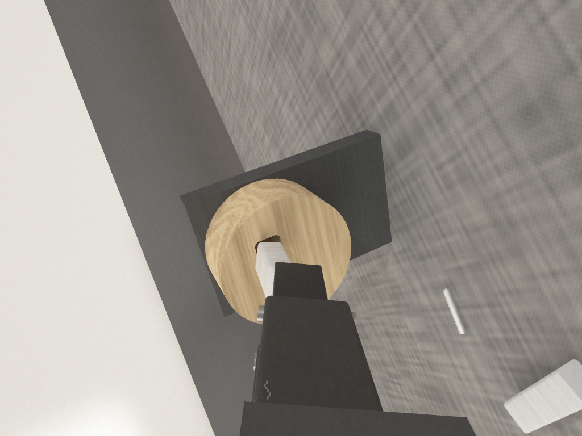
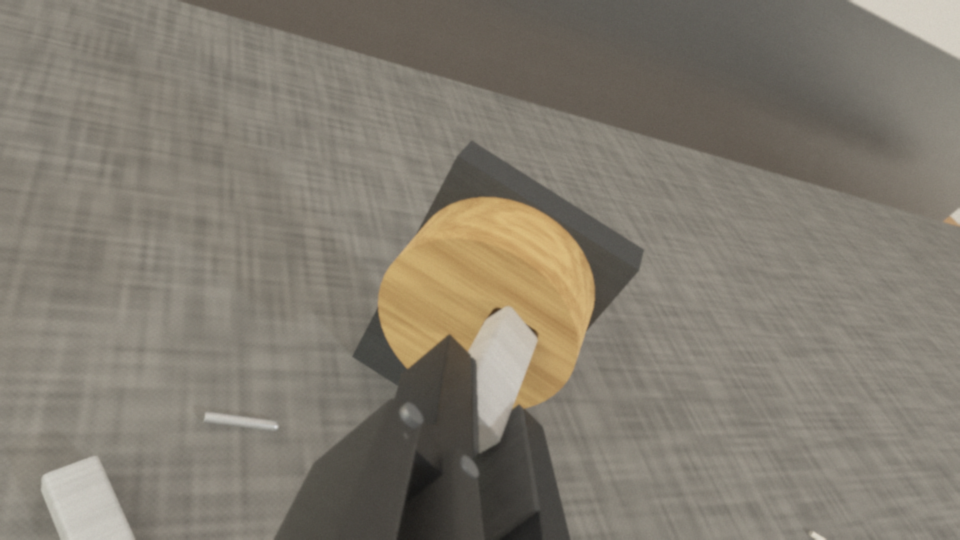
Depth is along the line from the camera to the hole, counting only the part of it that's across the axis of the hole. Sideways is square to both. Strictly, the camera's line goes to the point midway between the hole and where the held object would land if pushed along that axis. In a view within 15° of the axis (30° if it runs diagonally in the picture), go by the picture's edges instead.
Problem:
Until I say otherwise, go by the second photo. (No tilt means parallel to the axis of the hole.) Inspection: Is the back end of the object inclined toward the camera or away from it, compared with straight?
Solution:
The back end is inclined 9° toward the camera.
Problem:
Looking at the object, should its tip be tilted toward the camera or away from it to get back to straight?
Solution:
toward
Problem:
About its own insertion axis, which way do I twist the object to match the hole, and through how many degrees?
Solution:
Counterclockwise, through 19 degrees.
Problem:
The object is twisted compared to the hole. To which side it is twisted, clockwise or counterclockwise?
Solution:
Clockwise
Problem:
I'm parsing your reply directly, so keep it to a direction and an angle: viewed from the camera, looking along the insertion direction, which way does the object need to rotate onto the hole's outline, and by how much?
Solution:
counterclockwise 19°
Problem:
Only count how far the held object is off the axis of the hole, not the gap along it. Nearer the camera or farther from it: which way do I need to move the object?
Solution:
Farther from it.
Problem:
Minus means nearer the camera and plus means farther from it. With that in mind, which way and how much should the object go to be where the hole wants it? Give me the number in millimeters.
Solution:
+1.9 mm
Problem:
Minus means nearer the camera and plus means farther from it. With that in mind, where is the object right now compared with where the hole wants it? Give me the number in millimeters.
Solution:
-1.9 mm
